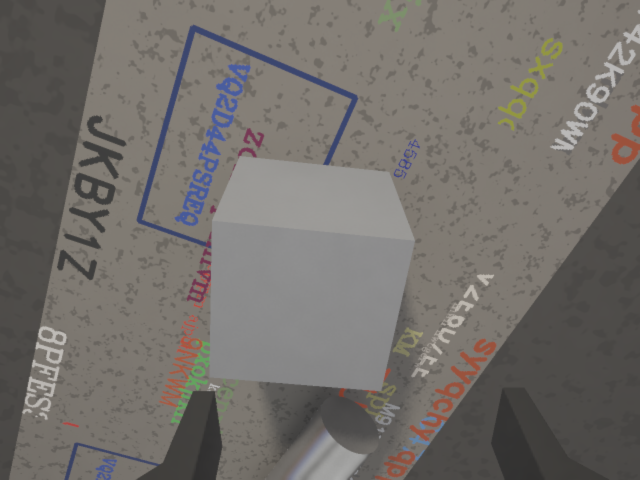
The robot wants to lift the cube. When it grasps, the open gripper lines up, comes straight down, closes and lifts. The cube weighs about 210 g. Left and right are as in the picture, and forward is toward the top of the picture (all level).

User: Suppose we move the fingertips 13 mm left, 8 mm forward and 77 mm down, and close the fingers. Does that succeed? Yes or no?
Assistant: Yes

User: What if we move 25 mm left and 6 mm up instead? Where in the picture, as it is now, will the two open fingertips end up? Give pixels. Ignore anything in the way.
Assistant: (118, 437) and (406, 434)
